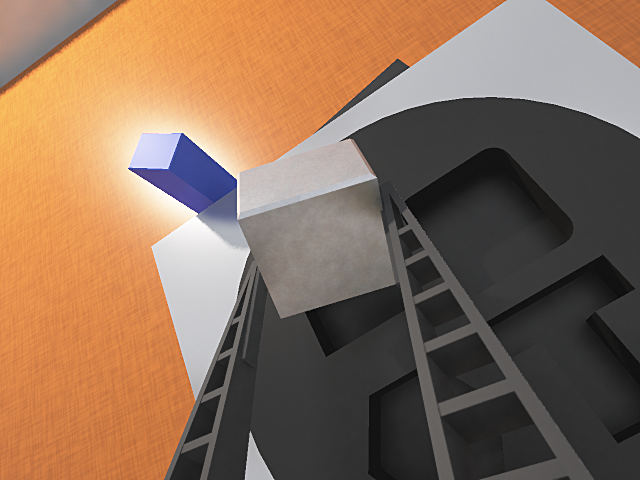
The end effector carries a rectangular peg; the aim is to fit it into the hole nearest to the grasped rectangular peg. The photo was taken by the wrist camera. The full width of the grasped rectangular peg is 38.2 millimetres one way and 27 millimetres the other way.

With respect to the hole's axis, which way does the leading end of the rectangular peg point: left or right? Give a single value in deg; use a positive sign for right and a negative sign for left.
-5
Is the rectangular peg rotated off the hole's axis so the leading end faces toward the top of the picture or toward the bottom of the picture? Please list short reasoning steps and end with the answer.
Leading end at (331, 277)
30 mm back along its center line: (309, 205)
If it were straight, that would be at (294, 248)
The difference has a component of 47.5 px toward the top of the picture
At about 3.15 px/mm, that's 47.5 / 3.15 = 15.1 mm
Its rear end leans asin(15.1 / 30) = 30° that way, so its leading end points toward the bottom of the picture
Answer: down
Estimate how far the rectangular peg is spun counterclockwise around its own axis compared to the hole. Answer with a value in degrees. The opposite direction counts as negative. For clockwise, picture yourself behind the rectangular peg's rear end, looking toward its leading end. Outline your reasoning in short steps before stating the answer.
Across its leading end, its midline runs from (281, 291) to (381, 262)
Matched to the hole, that would run from (282, 296) to (379, 258)
So it's rolled about 7° clockwise
Answer: -7
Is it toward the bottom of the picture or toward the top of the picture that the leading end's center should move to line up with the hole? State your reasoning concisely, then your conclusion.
Leading end at (331, 277), hole at (353, 296)
Gap along the axis ≈ 22.5 mm
Pushed straight in, it lands at (351, 292)
Its miss has a component of 4.3 px toward the top of the picture
Scale that way ≈ 2.51 px/mm
Offset = 4.3 / 2.51 = 1.7 mm
Answer: down
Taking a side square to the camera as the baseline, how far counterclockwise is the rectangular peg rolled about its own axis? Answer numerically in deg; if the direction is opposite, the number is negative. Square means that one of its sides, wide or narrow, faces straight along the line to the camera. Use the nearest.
0
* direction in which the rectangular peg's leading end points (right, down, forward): [0.24, 0.77, 0.59]
